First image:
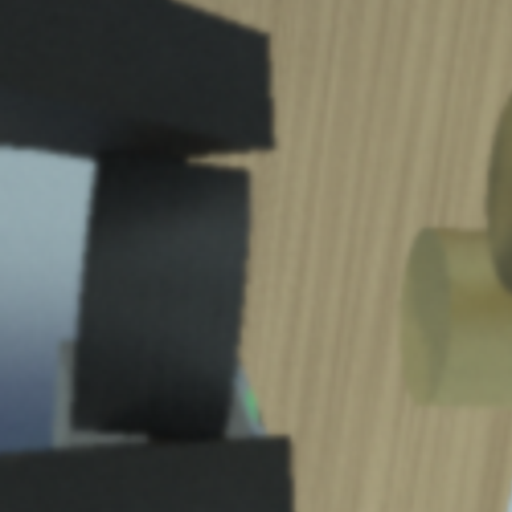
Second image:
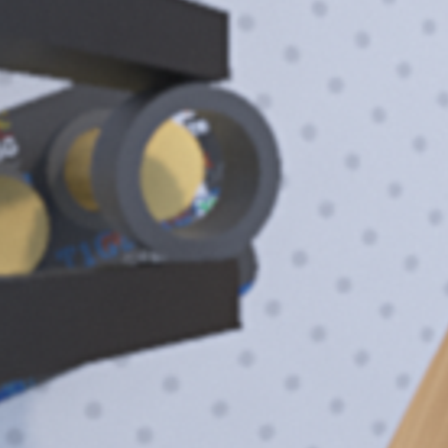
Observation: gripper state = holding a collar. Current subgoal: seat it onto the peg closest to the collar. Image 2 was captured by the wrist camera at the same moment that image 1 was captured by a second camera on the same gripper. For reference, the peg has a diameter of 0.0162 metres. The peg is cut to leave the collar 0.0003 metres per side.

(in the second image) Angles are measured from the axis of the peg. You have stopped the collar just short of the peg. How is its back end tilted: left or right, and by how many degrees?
Right, 7°

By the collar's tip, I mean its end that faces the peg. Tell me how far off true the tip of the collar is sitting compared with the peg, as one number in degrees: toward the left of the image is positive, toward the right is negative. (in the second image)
7°

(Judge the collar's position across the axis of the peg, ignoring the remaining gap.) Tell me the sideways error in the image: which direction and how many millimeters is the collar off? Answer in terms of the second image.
Left, 1.8 mm

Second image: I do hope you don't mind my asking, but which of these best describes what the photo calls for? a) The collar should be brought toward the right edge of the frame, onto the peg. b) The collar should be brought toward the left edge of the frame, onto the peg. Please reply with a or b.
a

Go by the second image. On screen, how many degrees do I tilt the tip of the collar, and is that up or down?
4°, down

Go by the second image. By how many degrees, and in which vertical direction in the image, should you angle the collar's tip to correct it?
4° down
